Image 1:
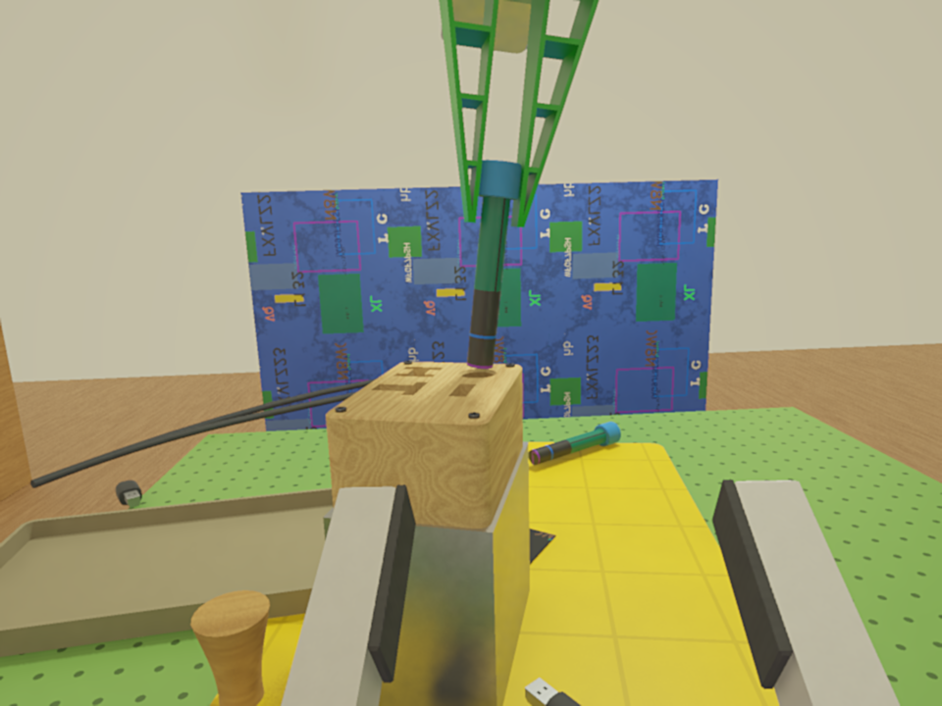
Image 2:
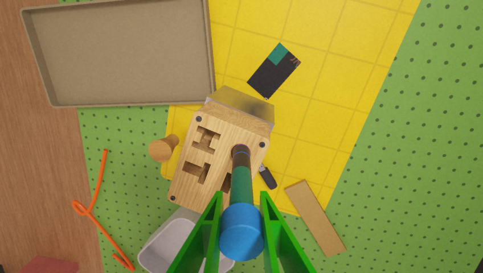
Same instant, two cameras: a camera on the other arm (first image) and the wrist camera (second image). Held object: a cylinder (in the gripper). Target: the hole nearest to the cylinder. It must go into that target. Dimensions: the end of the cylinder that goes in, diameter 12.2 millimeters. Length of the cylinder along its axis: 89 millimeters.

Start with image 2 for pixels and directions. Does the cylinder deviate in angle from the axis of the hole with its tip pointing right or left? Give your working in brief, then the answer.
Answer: Tip at (241, 151)
50 mm back along its center line: (241, 188)
If it were straight, that would be at (230, 187)
The difference has a component of 11.1 px right
At about 1.83 px/mm, that's 11.1 / 1.83 = 6.1 mm
Its back end leans asin(6.1 / 50) = 7° that way, so its tip points left
Final answer: Left
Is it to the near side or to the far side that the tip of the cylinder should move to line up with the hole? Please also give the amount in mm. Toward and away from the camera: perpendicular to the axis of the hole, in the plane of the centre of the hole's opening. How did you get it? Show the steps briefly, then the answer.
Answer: Image 2: tip at (241, 151), hole at (239, 154)
Image 1: tip at (479, 365), hole at (477, 373)
Let g be the gap along the axis, d the offset away from image 2's camera, and s the offset to the right in image 2
s ≈ 0.6 mm
In image 2 it looks -2.2 mm out along the axis: 0.42 g + 0.91 d = -2.2
In image 1 it looks 3.4 mm out along the axis: 0.97 g - 0.24 d - 0.03 s = 3.4
Solving: g = 2.6 mm, d = -3.6 mm
Final answer: Far side, 3.6 mm
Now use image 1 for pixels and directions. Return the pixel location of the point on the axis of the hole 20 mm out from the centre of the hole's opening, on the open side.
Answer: (476, 329)
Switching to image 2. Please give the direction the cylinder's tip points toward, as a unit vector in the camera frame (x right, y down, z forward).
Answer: [0.00, -0.35, 0.94]
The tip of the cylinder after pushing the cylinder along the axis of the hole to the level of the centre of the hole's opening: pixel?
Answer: (241, 150)
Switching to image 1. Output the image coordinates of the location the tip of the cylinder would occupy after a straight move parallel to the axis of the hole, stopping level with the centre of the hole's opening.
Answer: (480, 371)
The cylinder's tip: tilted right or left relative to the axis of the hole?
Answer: Left
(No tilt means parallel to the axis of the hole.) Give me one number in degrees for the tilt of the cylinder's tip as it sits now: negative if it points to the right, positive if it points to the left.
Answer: +7°
